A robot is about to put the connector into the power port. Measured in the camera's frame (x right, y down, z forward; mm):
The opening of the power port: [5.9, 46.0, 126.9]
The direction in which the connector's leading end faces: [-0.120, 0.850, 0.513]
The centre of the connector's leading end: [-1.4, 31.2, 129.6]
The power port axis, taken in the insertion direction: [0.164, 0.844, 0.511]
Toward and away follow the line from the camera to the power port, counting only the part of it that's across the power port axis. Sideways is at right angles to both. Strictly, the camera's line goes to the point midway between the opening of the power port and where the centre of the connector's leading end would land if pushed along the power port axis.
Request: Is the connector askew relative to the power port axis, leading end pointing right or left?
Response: left
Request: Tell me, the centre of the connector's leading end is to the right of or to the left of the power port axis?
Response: left
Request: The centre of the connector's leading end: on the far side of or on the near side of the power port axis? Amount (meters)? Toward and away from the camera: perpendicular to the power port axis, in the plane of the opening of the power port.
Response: 0.011 m to the far side
